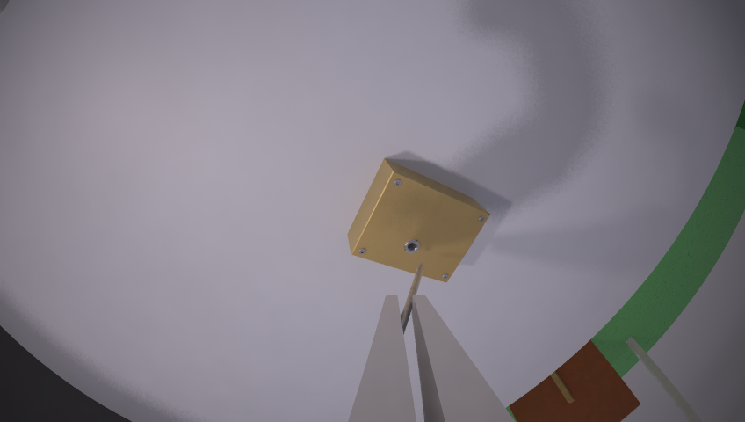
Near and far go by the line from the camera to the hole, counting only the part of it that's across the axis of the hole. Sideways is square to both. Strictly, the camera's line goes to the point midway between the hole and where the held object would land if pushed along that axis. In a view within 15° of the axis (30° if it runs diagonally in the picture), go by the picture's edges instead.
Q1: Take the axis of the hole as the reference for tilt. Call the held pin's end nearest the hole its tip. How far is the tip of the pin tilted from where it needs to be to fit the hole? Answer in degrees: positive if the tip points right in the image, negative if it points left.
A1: +22°
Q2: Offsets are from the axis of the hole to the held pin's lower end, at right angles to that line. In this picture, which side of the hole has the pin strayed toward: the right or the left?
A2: It has strayed toward the right.
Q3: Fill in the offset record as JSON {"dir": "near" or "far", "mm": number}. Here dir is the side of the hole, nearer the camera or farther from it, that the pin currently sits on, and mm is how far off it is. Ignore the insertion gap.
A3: {"dir": "far", "mm": 7}
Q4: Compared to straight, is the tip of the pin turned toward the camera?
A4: No
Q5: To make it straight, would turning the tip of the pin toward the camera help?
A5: Yes
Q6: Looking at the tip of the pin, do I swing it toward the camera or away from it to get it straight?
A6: Toward
